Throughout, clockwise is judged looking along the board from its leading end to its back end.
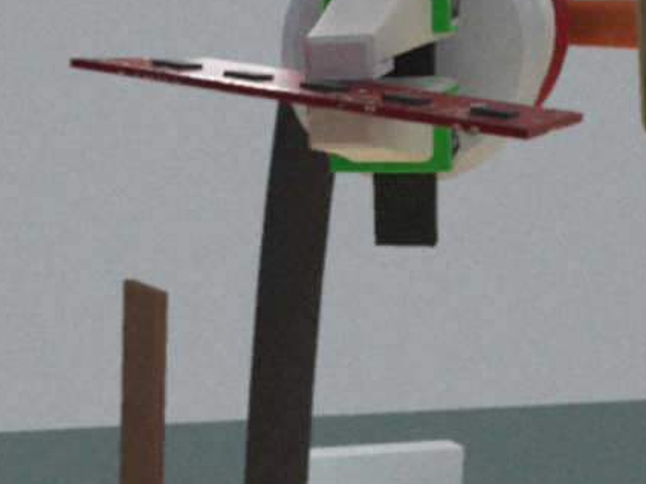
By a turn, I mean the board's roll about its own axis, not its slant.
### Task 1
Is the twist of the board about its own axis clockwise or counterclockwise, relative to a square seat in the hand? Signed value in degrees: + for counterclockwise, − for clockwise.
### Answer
-9
